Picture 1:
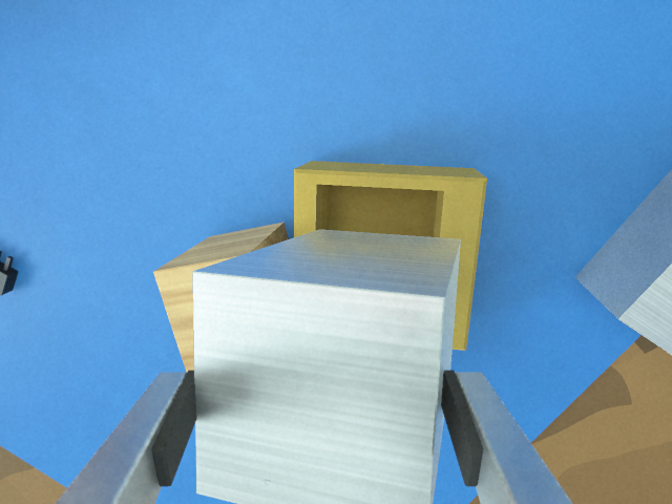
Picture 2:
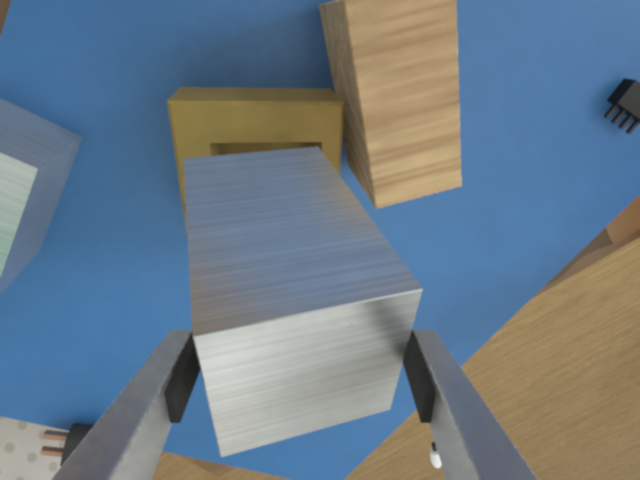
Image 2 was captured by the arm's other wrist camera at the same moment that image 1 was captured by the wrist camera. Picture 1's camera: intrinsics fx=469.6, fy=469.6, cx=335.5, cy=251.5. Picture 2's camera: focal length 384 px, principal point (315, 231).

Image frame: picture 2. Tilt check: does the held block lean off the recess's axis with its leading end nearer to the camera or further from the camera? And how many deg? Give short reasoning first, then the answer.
Leading end at (257, 208)
50 mm back along its center line: (282, 286)
If it were straight, that would be at (259, 275)
The difference has a component of 14.6 px further from the camera
At about 2.48 px/mm, that's 14.6 / 2.48 = 5.9 mm
Its tail end leans asin(5.9 / 50) = 7° that way, so its leading end points nearer to the camera
Answer: 7° nearer

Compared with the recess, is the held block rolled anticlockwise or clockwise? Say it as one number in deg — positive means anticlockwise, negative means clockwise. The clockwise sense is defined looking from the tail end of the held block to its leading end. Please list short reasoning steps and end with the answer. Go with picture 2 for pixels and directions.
Across its leading end, its midline runs from (194, 216) to (315, 201)
Matched to the recess, that would run from (193, 215) to (315, 202)
So it's rolled about 1° anticlockwise
Answer: 1

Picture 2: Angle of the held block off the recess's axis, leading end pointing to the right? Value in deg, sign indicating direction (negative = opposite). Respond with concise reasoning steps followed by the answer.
Leading end at (257, 208)
50 mm back along its center line: (282, 286)
If it were straight, that would be at (259, 275)
The difference has a component of 23.0 px to the right
At about 3.07 px/mm, that's 23.0 / 3.07 = 7.5 mm
Its tail end leans asin(7.5 / 50) = 9° that way, so its leading end points to the left
Answer: -9

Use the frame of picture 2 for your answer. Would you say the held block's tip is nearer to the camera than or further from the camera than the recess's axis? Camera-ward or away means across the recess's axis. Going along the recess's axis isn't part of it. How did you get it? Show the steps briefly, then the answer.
Picture 2: leading end at (257, 208), recess at (268, 193)
Picture 1: leading end at (383, 302), recess at (375, 248)
Let g be the gap along the axis, d the offset away from picture 2's camera, and s the offset to the right in picture 2
s ≈ -5.8 mm
In picture 2 it looks 6.0 mm out along the axis: 0.4 g + 0.92 d + 0.03 s = 6.0
In picture 1 it looks 19.5 mm out along the axis: 0.28 g - 0.95 d + 0.17 s = 19.5
Solving: g = 38.8 mm, d = -10.1 mm
Answer: nearer

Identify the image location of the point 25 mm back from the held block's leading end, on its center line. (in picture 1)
(369, 321)

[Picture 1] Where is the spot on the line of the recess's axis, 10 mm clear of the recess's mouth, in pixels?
(374, 254)

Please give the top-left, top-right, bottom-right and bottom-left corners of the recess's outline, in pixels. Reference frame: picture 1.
(316, 184), (444, 190), (432, 310), (314, 300)

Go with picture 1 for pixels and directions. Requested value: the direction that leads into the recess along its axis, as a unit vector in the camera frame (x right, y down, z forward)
[0.14, -0.28, 0.95]

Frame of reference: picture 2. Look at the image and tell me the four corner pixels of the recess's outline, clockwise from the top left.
(209, 142), (322, 141), (318, 236), (219, 241)

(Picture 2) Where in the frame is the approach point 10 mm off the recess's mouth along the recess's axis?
(269, 201)

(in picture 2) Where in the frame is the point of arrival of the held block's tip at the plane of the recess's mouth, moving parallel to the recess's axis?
(256, 176)

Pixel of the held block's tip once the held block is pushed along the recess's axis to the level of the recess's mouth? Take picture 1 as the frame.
(387, 270)

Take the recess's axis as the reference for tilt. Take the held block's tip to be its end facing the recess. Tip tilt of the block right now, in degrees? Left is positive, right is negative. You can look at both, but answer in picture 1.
-9°

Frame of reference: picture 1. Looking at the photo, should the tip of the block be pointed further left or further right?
It should be pointed further left.
